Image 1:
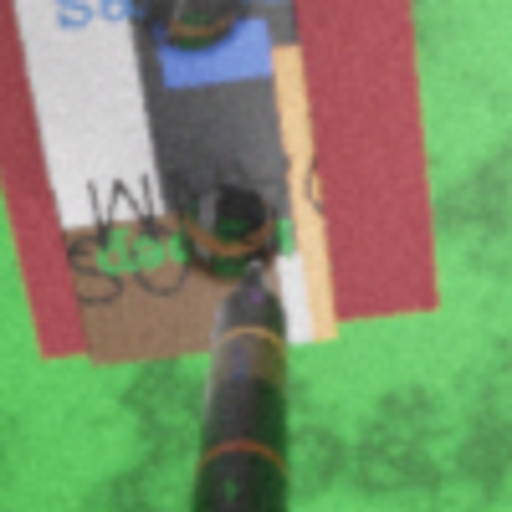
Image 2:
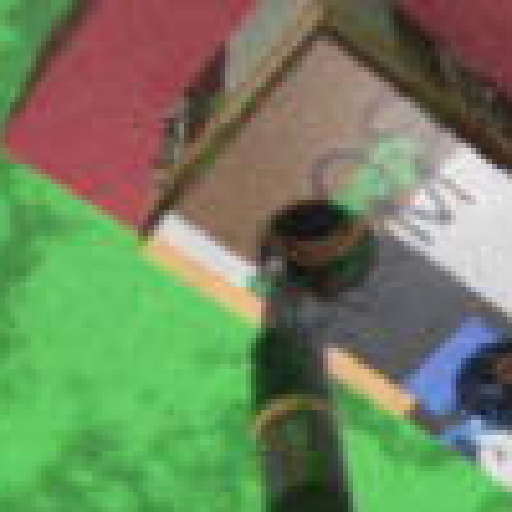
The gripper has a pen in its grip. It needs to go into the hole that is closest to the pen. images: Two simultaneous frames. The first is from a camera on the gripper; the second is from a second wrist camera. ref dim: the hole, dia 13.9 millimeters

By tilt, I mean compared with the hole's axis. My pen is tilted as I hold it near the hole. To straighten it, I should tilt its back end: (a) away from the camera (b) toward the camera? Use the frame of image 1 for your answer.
a

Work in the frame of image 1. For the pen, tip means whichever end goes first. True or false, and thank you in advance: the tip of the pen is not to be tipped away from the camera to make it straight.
True

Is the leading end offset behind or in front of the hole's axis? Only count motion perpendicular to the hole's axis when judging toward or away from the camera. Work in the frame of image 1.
behind

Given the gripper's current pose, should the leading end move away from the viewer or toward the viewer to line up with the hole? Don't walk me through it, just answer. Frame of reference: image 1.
toward
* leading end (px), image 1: (256, 262)
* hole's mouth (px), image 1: (228, 237)
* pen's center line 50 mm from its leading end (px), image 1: (245, 421)
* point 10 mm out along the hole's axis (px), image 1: (226, 265)
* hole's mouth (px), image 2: (314, 252)
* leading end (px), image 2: (274, 259)
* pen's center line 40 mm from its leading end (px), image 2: (302, 462)
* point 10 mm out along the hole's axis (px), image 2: (318, 291)
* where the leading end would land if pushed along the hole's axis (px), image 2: (274, 254)
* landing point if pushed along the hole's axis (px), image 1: (256, 259)
